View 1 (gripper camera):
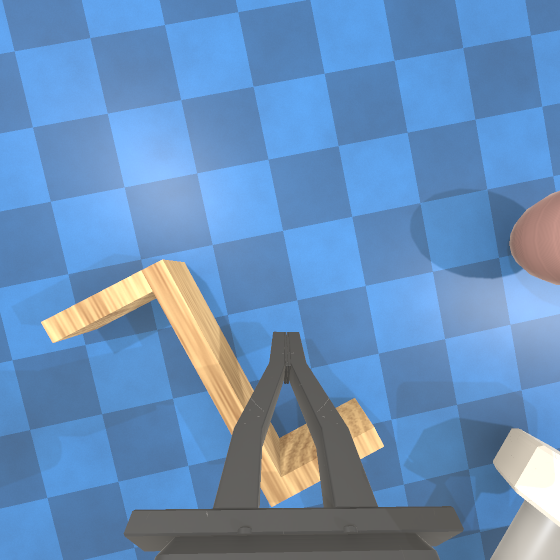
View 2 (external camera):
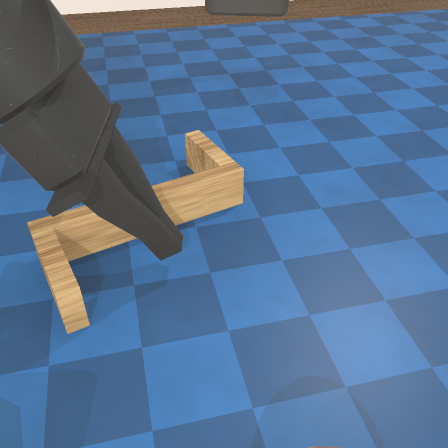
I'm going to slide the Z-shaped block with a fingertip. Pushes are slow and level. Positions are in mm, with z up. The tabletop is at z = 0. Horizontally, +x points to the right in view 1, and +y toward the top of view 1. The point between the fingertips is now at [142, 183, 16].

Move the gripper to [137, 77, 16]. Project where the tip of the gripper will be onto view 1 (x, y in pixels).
[278, 490]

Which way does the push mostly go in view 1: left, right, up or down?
down

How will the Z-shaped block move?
It slides, and turns clockwise by about 15° (seen from above).

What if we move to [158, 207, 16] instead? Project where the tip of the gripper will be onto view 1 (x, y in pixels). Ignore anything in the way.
[309, 305]

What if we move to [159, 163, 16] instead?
[310, 368]

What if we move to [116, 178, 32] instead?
[244, 357]

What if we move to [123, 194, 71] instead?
[249, 355]
